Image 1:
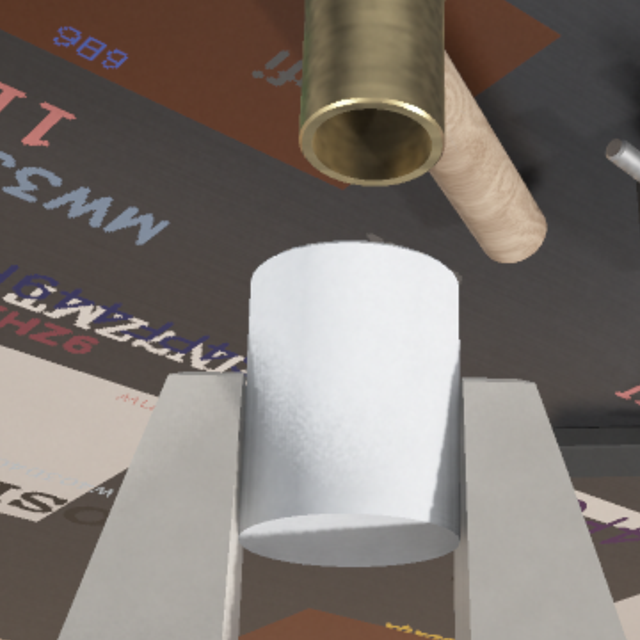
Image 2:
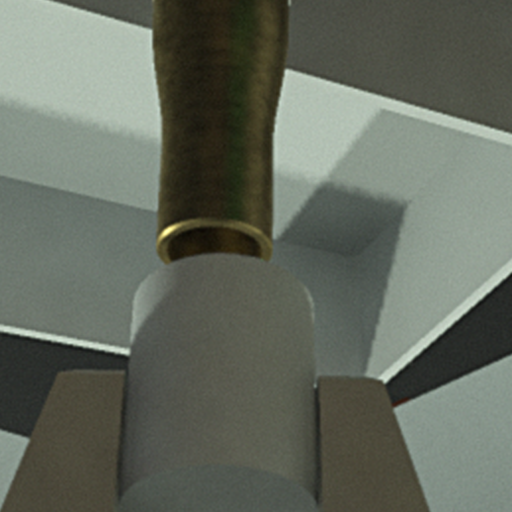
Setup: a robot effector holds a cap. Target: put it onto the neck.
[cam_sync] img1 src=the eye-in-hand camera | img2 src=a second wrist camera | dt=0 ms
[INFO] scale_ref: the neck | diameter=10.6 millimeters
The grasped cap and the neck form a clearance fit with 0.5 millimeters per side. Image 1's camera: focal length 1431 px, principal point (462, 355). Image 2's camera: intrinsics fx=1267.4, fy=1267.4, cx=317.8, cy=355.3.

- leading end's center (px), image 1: (355, 283)
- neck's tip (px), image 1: (372, 145)
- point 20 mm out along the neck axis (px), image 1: (367, 394)
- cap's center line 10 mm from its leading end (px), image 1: (352, 414)
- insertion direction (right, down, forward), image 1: [-0.01, -0.88, 0.47]
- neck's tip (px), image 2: (214, 252)
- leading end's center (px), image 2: (224, 306)
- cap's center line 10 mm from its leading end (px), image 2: (221, 409)
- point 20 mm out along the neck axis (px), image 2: (208, 457)
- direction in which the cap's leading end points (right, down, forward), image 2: [-0.02, -0.83, 0.56]
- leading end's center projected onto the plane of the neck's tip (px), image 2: (226, 220)
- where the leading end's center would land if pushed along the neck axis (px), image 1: (357, 186)
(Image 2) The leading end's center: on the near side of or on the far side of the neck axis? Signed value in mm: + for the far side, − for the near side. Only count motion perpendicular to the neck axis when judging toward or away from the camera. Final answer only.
-5
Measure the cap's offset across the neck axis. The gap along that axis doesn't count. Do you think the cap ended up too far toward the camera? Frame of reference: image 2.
Yes
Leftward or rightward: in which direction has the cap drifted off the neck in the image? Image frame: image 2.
Rightward
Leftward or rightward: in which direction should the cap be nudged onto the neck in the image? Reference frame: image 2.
Leftward
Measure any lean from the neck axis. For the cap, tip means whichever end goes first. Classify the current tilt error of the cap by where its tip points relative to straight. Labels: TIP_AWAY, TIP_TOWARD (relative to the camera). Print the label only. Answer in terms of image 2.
TIP_AWAY
